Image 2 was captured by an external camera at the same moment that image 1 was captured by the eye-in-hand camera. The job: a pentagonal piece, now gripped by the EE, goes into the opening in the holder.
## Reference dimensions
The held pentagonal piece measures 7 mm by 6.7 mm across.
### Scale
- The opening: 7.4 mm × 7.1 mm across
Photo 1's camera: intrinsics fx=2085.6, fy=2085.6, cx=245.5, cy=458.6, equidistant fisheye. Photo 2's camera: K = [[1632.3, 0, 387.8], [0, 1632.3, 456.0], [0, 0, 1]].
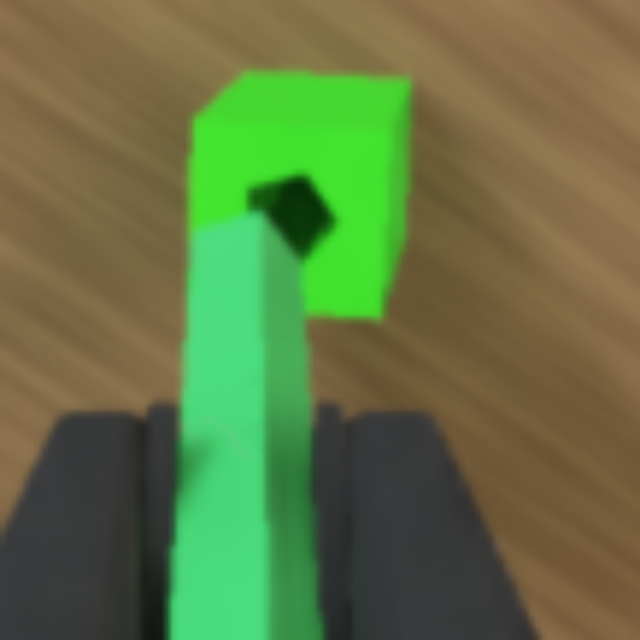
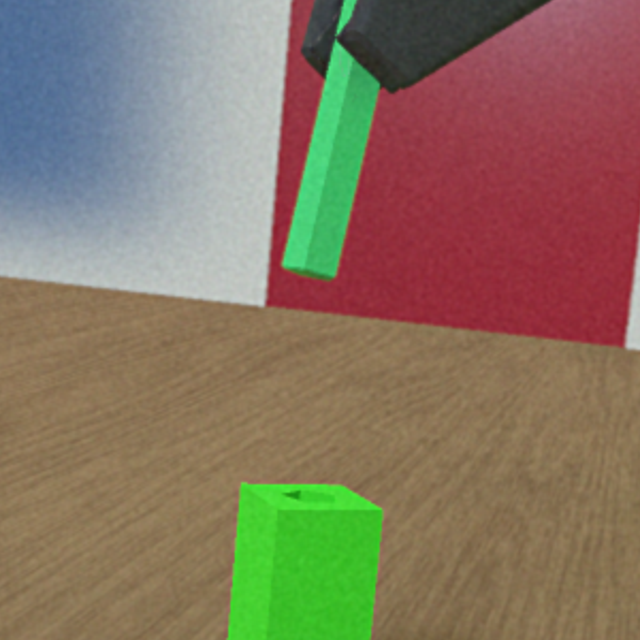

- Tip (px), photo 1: (241, 262)
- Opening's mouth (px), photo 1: (287, 219)
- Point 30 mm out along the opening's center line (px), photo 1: (233, 311)
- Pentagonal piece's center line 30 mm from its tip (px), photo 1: (240, 511)
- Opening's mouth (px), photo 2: (310, 496)
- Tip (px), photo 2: (310, 274)
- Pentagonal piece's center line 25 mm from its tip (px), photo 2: (354, 83)
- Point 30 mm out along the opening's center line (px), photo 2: (332, 265)
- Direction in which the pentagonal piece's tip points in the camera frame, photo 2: [-0.23, 0.97, -0.03]
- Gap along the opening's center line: 29 mm
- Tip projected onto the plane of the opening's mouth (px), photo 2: (289, 496)
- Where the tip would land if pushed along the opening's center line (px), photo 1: (292, 182)

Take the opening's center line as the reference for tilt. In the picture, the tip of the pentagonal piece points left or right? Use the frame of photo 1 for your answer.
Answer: left

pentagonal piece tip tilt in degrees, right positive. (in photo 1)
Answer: -7

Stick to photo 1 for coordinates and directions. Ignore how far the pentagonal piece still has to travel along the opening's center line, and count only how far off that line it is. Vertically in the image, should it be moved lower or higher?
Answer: Lower

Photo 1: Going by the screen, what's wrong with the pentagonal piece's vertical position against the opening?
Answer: It's high

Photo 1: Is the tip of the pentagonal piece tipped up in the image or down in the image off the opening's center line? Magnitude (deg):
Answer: Up, 12 deg

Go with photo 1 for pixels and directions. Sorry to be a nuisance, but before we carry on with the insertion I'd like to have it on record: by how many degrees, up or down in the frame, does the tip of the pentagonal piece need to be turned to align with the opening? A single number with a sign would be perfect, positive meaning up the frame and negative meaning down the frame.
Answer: -12°
